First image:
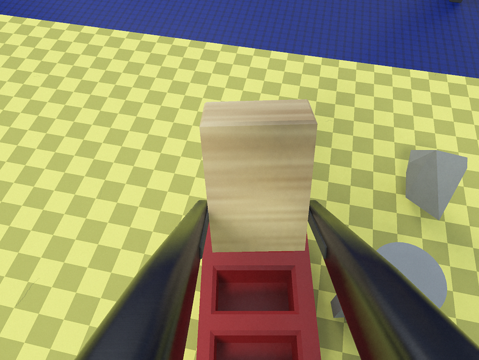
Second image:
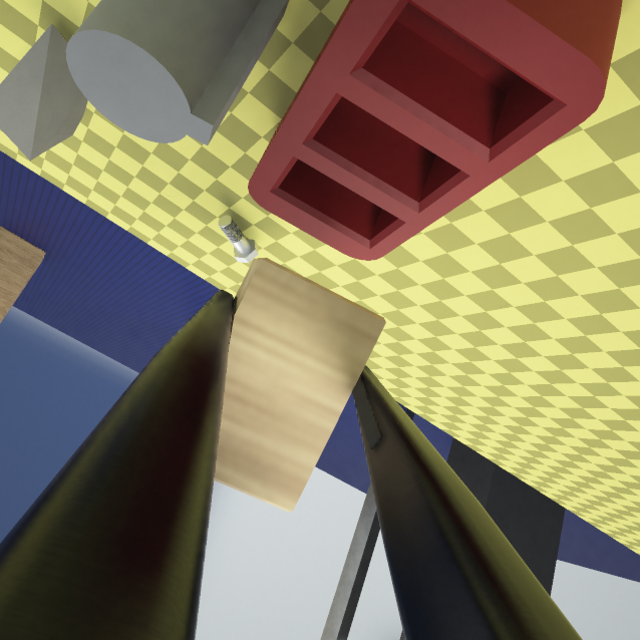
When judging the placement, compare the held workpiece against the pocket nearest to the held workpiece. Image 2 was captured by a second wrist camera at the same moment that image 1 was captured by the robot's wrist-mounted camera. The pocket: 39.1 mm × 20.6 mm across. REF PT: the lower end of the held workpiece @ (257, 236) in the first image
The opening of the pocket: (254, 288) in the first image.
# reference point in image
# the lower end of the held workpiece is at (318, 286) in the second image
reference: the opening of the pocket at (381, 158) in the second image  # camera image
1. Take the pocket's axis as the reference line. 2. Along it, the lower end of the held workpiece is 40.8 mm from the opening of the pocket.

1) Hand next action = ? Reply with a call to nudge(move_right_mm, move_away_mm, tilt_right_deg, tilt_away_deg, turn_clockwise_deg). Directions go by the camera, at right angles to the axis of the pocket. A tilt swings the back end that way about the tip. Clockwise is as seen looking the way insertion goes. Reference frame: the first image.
nudge(1.2, -9.9, 5, -22, 0)

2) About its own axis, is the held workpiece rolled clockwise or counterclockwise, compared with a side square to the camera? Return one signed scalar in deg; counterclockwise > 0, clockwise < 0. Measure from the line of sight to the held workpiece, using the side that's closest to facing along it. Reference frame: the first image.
1.9

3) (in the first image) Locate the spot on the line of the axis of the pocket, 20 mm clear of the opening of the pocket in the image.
(256, 276)

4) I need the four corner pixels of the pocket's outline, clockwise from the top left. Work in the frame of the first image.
(216, 269), (291, 269), (295, 310), (215, 310)

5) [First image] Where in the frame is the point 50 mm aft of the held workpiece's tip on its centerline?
(257, 131)

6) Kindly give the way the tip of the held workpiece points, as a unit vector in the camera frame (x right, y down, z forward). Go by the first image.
[0.03, 0.82, 0.57]

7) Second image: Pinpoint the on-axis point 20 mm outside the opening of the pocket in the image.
(359, 212)

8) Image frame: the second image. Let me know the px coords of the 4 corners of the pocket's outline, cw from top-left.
(339, 101), (459, 175), (417, 207), (309, 143)

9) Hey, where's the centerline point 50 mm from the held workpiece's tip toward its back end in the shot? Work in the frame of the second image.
(238, 448)

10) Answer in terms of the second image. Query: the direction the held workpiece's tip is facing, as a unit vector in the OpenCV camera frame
[0.44, -0.90, 0.00]

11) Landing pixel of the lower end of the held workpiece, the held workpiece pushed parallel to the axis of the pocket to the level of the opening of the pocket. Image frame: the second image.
(364, 175)

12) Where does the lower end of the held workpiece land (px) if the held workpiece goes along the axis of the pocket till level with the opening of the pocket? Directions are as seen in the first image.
(254, 269)
